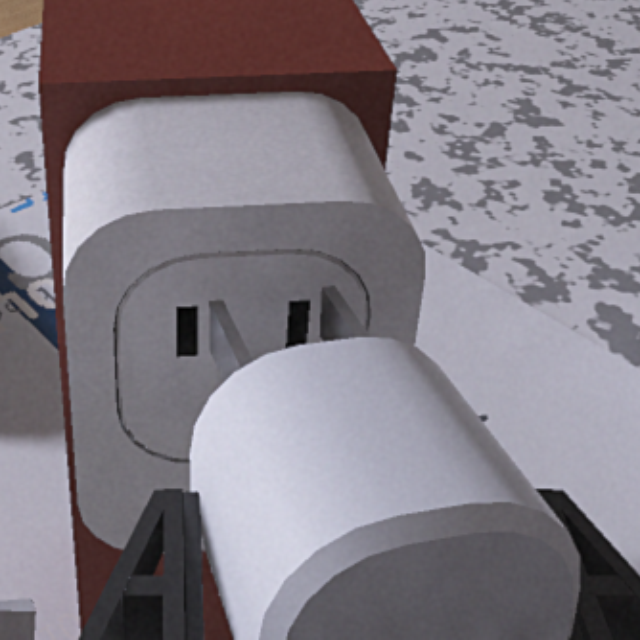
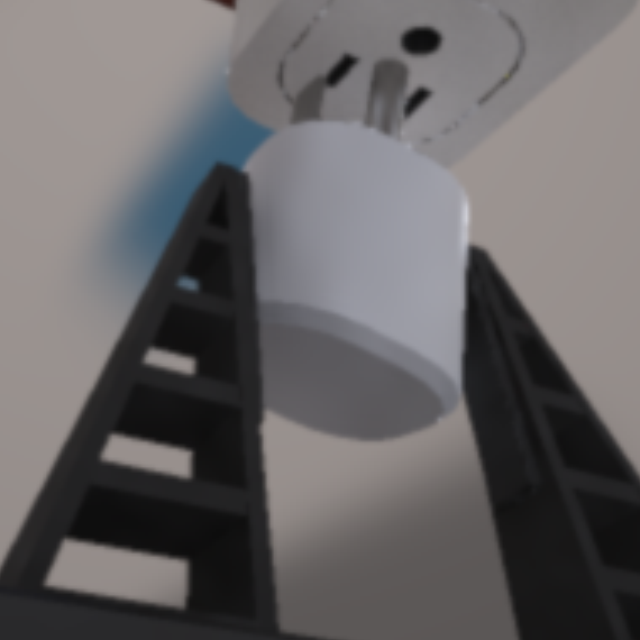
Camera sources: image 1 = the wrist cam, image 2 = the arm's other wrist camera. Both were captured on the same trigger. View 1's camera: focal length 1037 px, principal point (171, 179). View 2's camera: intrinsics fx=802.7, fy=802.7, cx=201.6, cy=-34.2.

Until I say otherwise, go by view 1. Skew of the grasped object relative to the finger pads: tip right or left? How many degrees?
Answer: Left, 12°
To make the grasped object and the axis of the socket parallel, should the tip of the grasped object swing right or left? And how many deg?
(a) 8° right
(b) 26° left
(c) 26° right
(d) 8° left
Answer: a
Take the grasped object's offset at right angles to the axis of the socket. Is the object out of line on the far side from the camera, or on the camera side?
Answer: On the camera side, 3 mm.
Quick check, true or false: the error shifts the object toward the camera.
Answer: True
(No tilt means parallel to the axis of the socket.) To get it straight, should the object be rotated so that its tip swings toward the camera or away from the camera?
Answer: Toward the camera
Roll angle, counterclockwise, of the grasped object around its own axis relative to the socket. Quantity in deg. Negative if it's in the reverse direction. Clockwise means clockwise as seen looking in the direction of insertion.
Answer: 0
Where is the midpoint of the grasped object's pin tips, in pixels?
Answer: (270, 355)
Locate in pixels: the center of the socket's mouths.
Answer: (241, 363)
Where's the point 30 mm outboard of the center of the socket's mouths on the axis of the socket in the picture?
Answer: (287, 580)
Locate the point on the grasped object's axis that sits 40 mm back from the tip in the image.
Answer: (417, 635)
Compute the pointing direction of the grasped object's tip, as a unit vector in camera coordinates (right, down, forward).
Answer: [-0.20, -0.39, 0.90]
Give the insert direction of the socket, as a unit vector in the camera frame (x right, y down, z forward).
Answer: [-0.08, -0.51, 0.85]
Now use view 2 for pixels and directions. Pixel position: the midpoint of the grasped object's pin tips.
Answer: (367, 88)
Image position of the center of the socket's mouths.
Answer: (396, 66)
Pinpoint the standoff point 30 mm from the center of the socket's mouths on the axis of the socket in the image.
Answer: (417, 252)
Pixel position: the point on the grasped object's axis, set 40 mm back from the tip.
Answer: (322, 367)
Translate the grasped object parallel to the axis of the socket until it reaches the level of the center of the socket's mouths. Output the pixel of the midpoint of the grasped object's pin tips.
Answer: (366, 73)
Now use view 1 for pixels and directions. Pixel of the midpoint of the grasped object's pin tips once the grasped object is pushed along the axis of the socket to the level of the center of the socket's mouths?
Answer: (266, 338)
